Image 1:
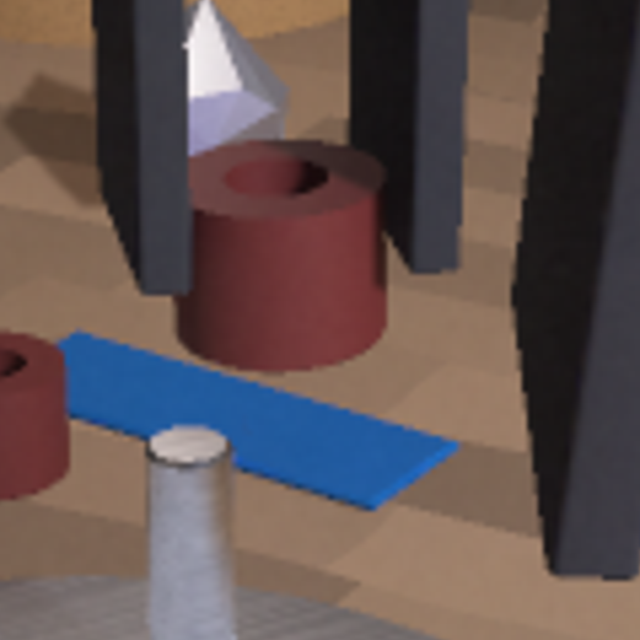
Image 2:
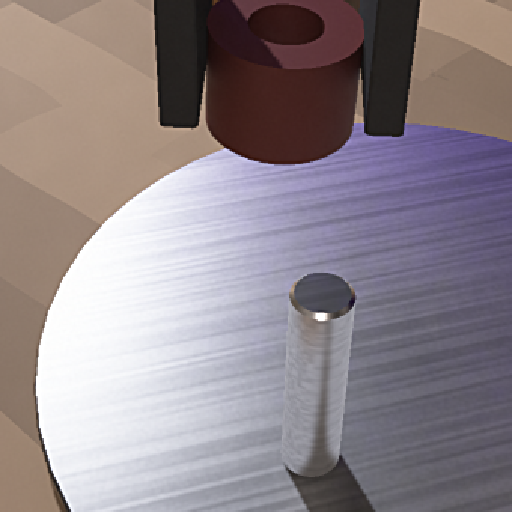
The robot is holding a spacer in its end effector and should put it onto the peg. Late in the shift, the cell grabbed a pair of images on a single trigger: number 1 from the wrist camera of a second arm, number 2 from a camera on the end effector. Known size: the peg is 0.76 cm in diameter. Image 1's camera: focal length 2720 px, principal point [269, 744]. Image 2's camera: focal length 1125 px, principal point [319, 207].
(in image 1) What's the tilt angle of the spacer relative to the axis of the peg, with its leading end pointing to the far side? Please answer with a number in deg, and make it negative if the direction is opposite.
0
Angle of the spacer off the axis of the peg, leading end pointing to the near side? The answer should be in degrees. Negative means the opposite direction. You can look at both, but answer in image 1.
0
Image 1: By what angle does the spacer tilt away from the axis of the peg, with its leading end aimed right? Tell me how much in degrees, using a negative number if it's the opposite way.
2
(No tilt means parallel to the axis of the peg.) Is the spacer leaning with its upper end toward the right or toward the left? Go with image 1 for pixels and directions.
Its upper end is leaning toward the left.
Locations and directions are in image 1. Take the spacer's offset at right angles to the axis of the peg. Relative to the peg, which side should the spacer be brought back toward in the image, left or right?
Left
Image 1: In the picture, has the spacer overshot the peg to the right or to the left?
It has overshot to the right.
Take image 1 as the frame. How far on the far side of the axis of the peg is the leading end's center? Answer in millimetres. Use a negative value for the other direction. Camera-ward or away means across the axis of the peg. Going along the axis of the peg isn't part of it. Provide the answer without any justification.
-10.6
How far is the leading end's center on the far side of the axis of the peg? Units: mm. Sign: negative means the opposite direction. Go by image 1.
-10.6
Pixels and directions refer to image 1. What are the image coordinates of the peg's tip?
[188, 443]
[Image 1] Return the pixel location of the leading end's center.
[280, 329]
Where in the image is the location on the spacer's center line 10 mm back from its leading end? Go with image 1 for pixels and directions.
[276, 207]
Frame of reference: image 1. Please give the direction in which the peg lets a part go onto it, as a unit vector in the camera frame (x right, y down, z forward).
[0.00, 0.84, 0.54]
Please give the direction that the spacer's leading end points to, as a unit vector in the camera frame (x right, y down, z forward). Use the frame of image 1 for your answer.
[0.03, 0.84, 0.54]
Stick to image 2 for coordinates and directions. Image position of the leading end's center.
[279, 119]
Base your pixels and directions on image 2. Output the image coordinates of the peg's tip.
[322, 292]
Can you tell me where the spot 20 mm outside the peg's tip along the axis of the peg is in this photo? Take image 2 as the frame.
[333, 152]
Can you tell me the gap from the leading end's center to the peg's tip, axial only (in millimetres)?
15.1
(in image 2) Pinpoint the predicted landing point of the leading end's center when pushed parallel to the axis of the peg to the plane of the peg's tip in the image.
[275, 221]
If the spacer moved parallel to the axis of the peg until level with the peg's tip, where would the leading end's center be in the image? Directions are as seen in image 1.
[280, 501]
